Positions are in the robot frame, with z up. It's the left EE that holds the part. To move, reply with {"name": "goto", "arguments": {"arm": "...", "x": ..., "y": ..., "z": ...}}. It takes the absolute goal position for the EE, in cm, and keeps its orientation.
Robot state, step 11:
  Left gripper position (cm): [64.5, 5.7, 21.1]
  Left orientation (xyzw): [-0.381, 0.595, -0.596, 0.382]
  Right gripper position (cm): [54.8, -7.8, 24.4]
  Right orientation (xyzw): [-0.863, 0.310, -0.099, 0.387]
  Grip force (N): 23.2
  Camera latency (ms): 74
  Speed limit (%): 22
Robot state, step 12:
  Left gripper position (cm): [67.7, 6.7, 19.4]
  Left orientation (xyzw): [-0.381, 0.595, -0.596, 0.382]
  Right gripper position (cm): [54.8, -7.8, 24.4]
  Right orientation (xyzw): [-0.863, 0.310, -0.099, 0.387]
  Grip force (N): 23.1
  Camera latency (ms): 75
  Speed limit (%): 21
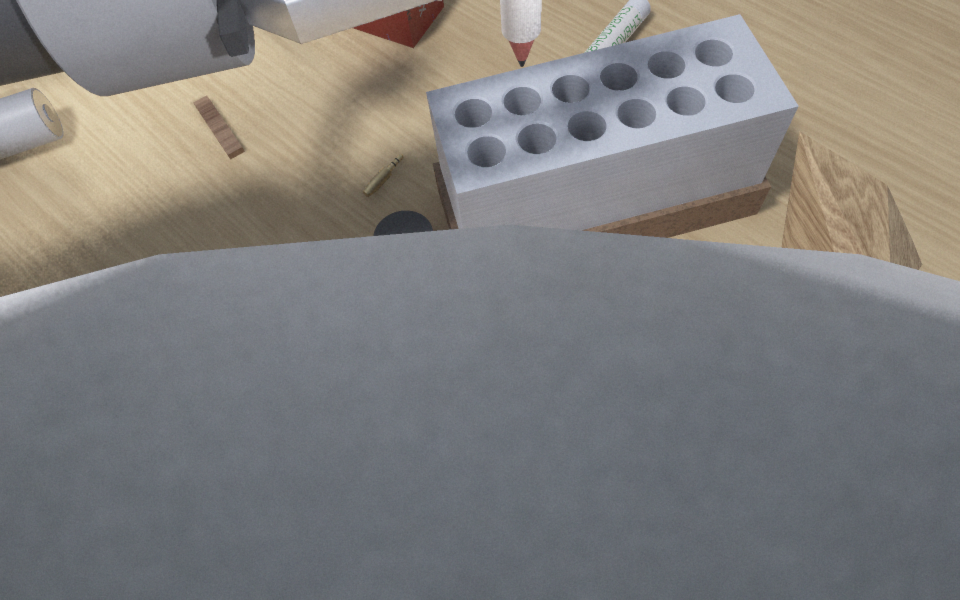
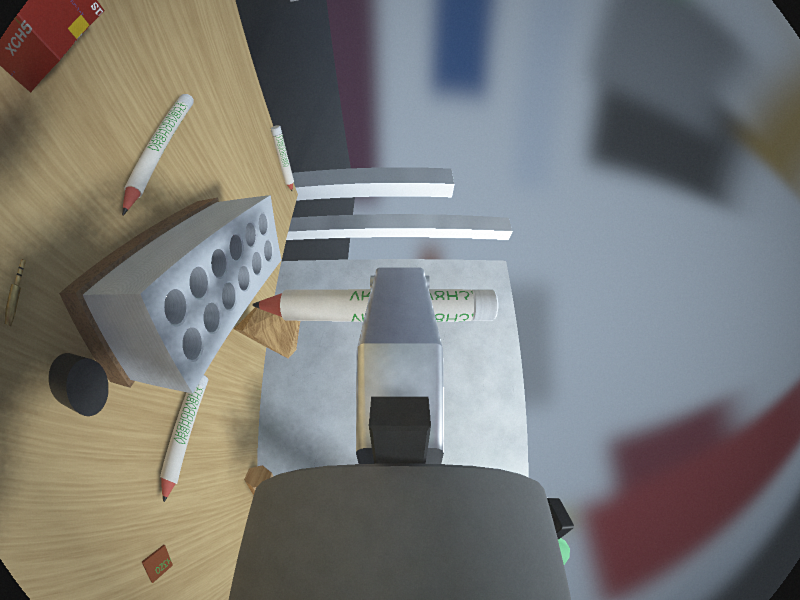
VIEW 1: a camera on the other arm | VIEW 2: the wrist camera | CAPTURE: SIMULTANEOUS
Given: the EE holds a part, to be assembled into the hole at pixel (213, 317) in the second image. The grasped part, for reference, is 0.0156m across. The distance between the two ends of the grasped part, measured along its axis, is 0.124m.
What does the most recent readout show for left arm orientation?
[-0.381, 0.595, -0.596, 0.382]

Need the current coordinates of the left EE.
[67.7, 6.7, 19.4]

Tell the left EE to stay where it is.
{"name": "goto", "arguments": {"arm": "left", "x": 67.7, "y": 6.7, "z": 19.4}}

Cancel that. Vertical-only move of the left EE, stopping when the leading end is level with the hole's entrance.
{"name": "goto", "arguments": {"arm": "left", "x": 67.7, "y": 6.7, "z": 16.0}}

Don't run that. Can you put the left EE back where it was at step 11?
{"name": "goto", "arguments": {"arm": "left", "x": 64.5, "y": 5.7, "z": 21.1}}
